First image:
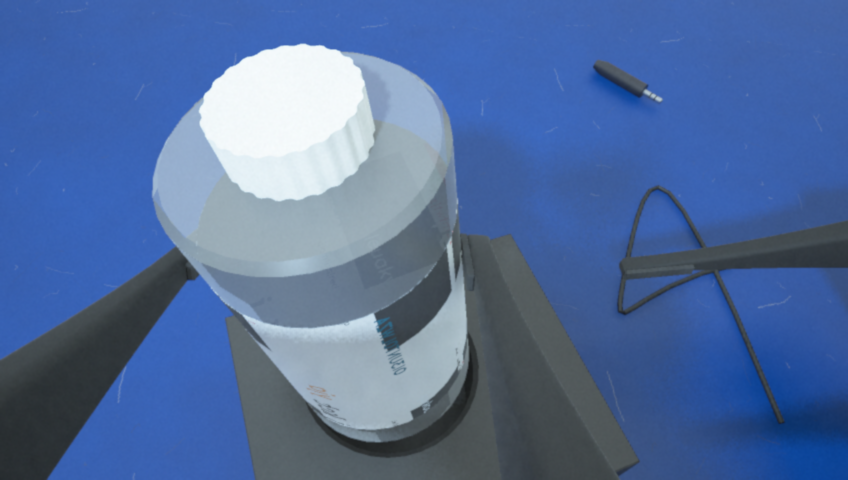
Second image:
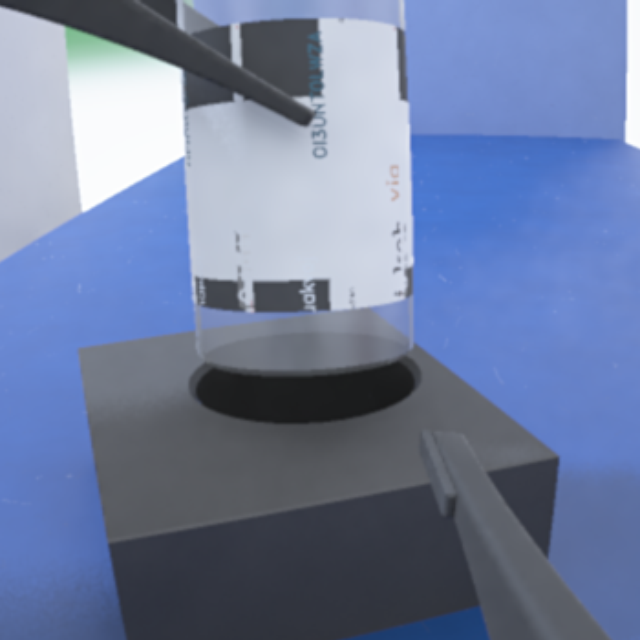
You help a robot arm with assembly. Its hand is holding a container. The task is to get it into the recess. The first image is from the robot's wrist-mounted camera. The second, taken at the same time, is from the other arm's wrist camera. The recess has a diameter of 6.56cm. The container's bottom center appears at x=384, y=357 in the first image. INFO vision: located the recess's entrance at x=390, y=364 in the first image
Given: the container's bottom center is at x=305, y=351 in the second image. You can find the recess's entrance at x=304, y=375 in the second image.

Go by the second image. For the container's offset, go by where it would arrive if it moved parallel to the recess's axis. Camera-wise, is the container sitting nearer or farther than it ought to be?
farther
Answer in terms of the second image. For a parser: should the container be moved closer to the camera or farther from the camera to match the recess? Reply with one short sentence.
It should be moved closer to the camera.
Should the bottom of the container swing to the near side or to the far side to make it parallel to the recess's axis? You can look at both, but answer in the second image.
far side
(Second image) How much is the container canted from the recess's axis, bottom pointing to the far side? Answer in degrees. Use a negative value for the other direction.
-8
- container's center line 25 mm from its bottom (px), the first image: x=373, y=328
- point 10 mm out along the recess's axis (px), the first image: x=390, y=354
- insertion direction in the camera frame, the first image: [-0.04, 0.58, 0.82]
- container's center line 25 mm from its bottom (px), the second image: x=302, y=267
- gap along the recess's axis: 6.7 mm
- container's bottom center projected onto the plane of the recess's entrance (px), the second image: x=306, y=372
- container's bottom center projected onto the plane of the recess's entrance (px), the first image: x=385, y=363
